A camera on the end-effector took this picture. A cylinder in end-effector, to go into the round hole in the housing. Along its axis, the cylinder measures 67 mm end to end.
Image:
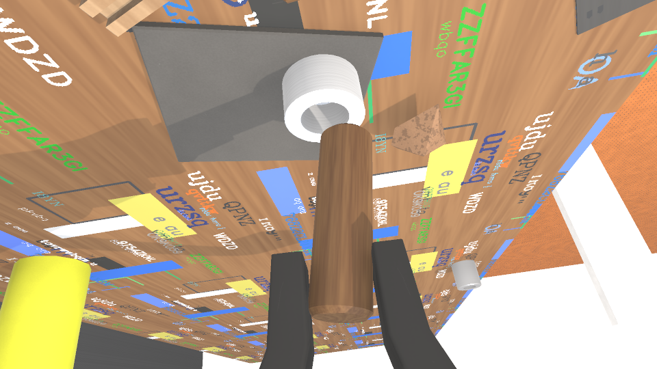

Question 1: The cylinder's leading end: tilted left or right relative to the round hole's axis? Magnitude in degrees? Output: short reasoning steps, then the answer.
Leading end at (346, 136)
50 mm back along its center line: (342, 262)
If it were straight, that would be at (367, 261)
The difference has a component of 25.0 px left
At about 3.12 px/mm, that's 25.0 / 3.12 = 8.0 mm
Its rear end leans asin(8.0 / 50) = 9° that way, so its leading end points right
Final answer: 9 degrees right
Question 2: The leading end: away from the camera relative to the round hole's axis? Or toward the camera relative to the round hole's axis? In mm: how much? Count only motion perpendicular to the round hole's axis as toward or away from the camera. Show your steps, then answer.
Leading end at (346, 136), round hole at (325, 118)
Gap along the axis ≈ 13.7 mm
Pushed straight in, it lands at (341, 109)
Its miss has a component of 6.7 px toward the camera
Scale that way ≈ 1.59 px/mm
Offset = 6.7 / 1.59 = 4.2 mm
Final answer: 4.2 mm toward
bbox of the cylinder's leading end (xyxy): [325, 123, 367, 148]
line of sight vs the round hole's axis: 51 degrees
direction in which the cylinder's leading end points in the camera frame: [0.05, -0.87, 0.49]
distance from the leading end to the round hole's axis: 8.5 mm
